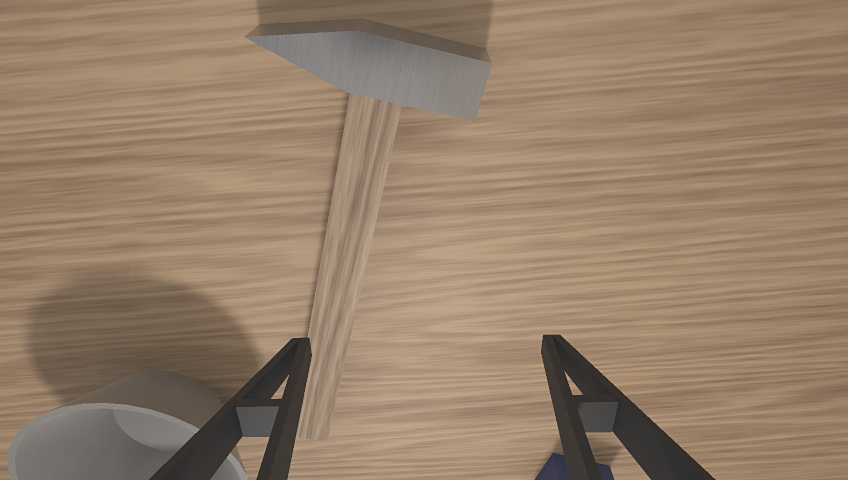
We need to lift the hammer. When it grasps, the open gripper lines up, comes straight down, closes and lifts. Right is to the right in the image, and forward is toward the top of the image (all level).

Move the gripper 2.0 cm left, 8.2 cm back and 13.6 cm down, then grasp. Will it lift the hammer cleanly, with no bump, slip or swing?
No
